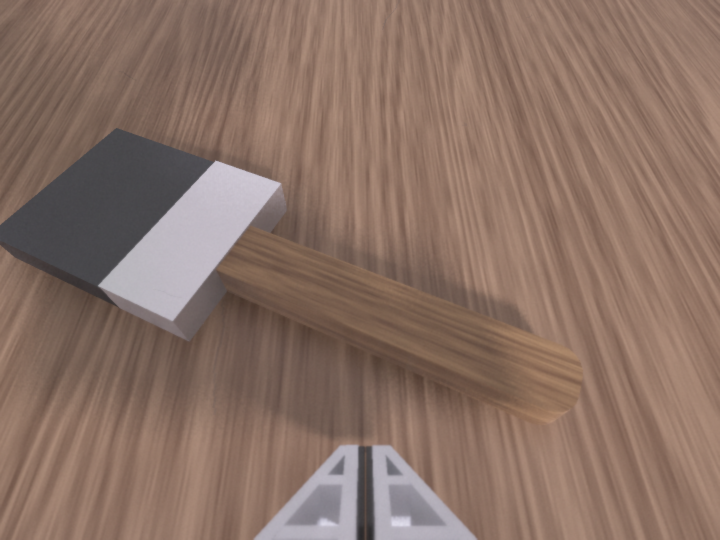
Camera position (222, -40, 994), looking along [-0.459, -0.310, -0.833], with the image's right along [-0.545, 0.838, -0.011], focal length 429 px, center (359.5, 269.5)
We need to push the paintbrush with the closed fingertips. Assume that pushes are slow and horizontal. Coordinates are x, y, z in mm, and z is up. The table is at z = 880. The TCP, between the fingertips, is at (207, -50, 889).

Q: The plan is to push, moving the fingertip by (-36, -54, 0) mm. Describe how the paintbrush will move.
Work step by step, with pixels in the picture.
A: The push goes from (365, 460) to (281, 249).
In the picture, it goes mostly up.
The center of mass is at (225, 252). Projected to the push's height, it's at (223, 247).
The push's line passes right of the center of mass.
Pushing up, right of the center of mass, turns it counterclockwise.
Answer: It slides, and turns counterclockwise by about 15° (seen from above).

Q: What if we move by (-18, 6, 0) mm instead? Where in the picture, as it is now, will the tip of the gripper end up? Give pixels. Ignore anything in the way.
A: (427, 408)
